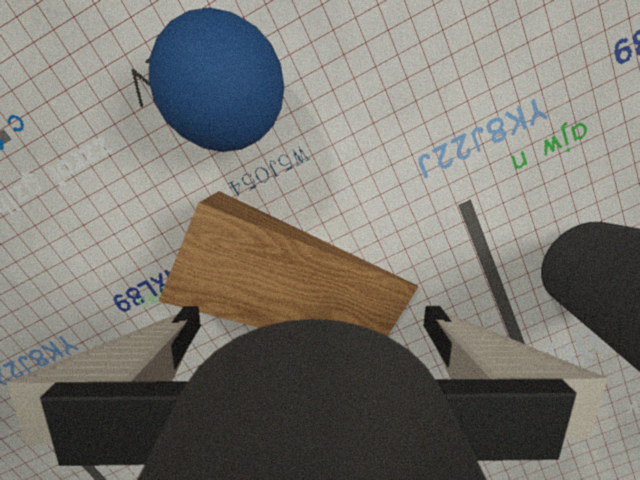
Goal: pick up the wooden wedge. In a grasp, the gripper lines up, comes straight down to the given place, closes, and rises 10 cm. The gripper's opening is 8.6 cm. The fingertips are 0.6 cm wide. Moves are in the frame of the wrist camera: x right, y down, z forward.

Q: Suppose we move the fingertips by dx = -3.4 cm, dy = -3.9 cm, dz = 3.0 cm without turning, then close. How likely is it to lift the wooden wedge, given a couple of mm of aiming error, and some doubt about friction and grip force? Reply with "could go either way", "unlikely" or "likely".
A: unlikely

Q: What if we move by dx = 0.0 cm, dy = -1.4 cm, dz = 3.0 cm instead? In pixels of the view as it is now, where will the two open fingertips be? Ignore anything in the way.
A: (223, 273) and (405, 273)

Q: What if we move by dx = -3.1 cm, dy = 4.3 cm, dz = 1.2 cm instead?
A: (137, 411) and (342, 410)
